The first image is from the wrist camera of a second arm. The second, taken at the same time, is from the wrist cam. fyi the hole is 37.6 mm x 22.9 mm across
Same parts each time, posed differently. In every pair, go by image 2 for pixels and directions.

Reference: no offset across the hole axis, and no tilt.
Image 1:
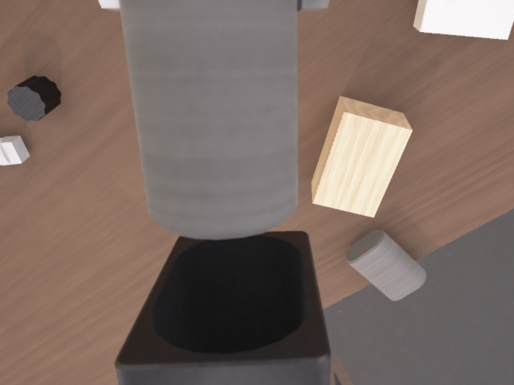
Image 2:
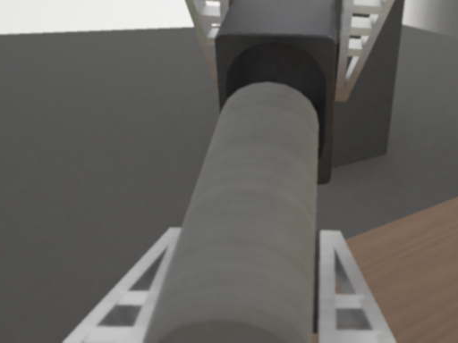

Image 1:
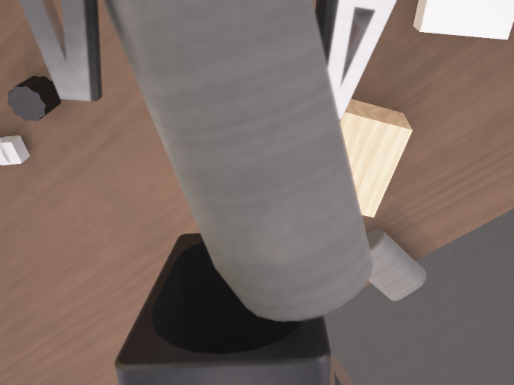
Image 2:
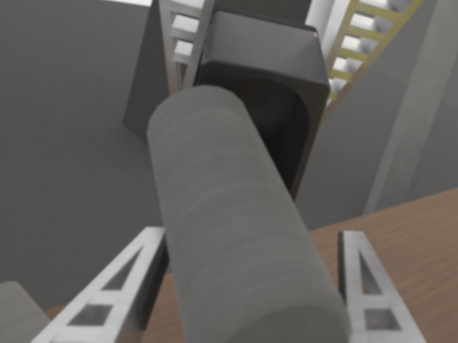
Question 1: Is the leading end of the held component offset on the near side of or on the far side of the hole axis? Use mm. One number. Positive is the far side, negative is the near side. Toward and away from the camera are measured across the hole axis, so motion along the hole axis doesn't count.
-1.3

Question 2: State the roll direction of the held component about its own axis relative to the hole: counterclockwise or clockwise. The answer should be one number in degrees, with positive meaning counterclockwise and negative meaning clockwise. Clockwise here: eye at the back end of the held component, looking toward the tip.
+24.2
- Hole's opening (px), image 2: x=247, y=154
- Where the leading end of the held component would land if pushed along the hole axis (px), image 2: x=209, y=146
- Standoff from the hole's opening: 2.8 mm
